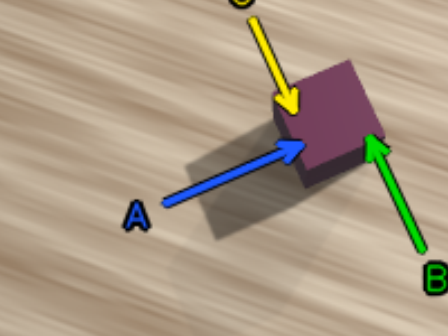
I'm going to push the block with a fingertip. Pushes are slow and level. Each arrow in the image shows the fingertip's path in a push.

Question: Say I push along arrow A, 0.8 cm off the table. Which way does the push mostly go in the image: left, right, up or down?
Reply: right

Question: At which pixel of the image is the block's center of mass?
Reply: (326, 126)

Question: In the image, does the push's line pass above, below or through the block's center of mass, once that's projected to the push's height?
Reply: Through it

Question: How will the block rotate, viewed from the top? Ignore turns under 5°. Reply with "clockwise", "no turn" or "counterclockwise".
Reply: no turn
